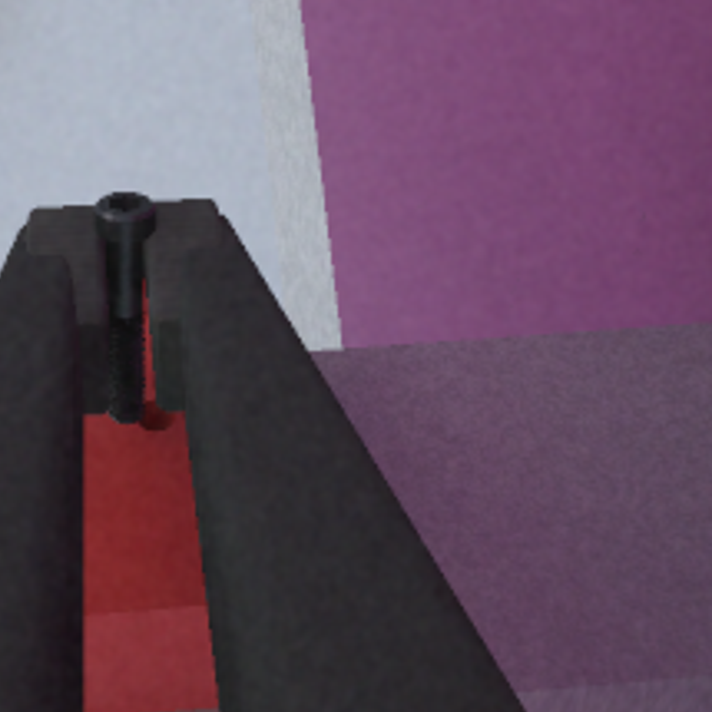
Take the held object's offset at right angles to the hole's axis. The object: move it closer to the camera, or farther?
Farther
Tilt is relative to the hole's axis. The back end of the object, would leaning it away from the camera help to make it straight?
No
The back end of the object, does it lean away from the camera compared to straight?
Yes
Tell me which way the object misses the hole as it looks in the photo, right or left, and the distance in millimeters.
Left, 3.1 millimeters
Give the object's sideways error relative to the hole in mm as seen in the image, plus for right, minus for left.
-3.1 mm
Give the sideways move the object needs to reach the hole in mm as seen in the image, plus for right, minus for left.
+3.1 mm
